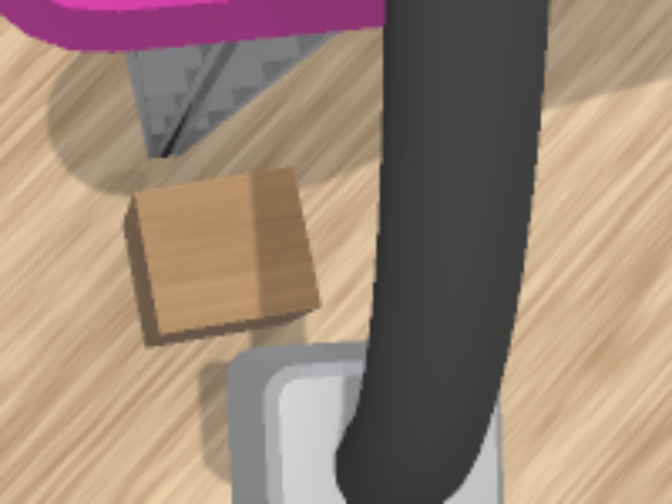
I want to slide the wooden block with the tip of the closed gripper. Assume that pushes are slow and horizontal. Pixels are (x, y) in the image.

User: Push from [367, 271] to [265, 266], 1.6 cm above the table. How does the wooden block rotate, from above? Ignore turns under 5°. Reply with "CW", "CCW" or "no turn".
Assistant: no turn
